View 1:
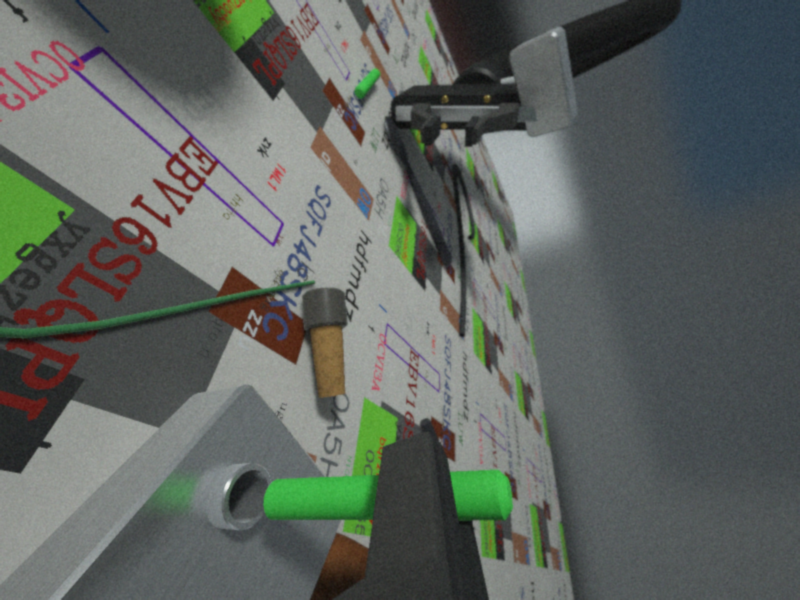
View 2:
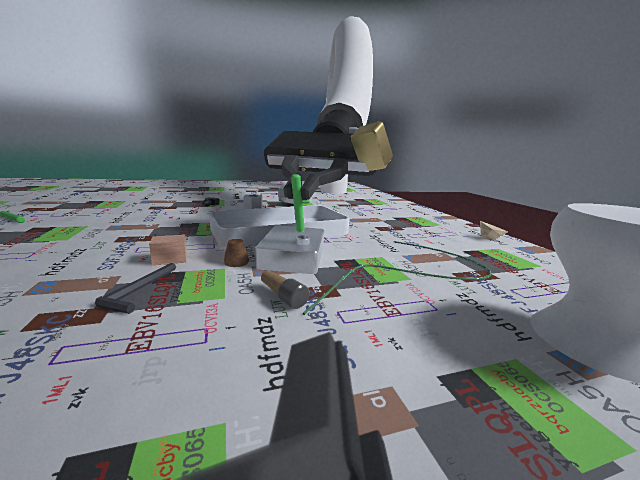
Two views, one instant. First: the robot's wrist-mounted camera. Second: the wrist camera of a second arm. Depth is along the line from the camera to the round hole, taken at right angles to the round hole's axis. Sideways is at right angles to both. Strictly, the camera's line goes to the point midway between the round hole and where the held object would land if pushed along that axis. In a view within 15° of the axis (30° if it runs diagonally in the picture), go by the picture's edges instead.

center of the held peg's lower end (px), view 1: (271, 499)
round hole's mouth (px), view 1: (249, 495)
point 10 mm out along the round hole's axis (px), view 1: (278, 496)
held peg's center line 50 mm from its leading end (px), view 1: (480, 494)
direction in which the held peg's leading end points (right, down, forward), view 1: [-0.92, 0.20, 0.32]
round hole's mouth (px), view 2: (302, 237)
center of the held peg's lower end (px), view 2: (300, 231)
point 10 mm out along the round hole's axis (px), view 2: (302, 227)
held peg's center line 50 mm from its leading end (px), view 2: (296, 181)
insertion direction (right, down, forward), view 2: [-0.05, 0.95, 0.32]
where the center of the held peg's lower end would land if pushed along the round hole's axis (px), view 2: (300, 237)
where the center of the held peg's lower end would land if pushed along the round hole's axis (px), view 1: (255, 498)
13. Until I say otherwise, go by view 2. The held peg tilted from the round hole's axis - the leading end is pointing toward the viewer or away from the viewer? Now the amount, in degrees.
away, 5°
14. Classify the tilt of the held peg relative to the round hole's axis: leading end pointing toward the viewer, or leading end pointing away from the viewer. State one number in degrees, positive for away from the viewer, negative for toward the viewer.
5
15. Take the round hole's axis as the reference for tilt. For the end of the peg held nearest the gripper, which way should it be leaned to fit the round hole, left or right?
right
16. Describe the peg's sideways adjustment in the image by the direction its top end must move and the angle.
Right, 6°
